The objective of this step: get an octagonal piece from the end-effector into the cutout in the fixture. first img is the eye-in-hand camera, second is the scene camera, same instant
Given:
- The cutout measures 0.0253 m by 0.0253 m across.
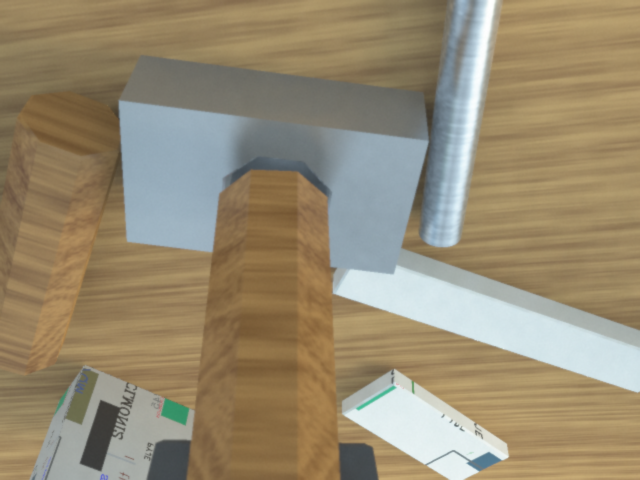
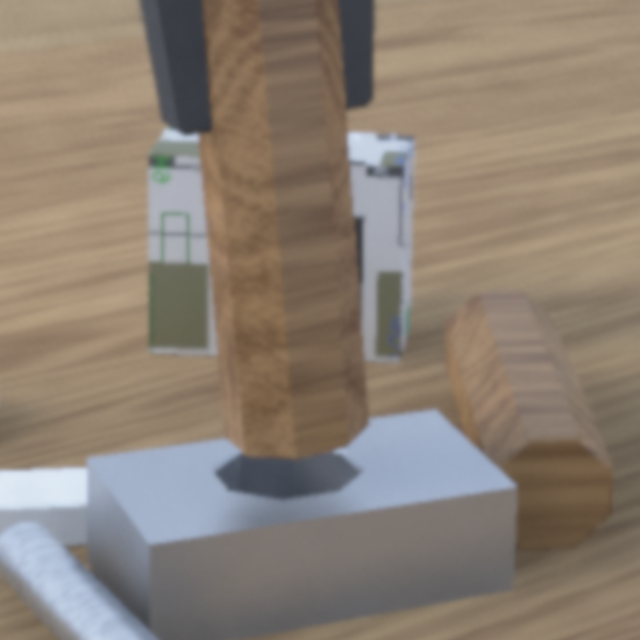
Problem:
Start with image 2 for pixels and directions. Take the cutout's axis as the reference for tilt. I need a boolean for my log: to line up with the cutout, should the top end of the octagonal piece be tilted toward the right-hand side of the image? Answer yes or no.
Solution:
yes
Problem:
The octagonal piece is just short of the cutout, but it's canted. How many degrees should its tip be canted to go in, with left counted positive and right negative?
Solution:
+5.0°
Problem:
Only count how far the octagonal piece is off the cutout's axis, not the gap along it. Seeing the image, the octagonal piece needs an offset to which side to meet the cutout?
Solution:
The left
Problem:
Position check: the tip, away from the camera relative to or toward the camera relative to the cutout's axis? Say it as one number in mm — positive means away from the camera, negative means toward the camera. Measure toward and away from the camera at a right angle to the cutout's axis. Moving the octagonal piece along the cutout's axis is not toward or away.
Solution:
-5
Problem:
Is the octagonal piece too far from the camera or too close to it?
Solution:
Too close to the camera, by 5 mm.
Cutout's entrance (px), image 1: (275, 202)
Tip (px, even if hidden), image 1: (273, 210)
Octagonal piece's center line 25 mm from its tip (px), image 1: (270, 290)
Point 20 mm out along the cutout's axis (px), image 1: (267, 257)
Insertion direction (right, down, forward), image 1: [0.06, -0.65, 0.76]
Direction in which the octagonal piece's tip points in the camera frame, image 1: [-0.01, -0.69, 0.72]
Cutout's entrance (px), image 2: (287, 469)
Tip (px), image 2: (298, 435)
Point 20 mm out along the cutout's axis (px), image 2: (289, 372)
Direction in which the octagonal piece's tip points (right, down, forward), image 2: [0.01, 0.96, 0.27]
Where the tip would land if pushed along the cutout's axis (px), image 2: (297, 479)
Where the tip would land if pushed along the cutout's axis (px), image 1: (276, 186)
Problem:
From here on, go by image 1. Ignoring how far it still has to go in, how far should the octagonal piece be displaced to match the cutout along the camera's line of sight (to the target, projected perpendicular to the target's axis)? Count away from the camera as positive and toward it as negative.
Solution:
+5 mm
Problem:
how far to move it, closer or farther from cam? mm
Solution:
farther, 5 mm
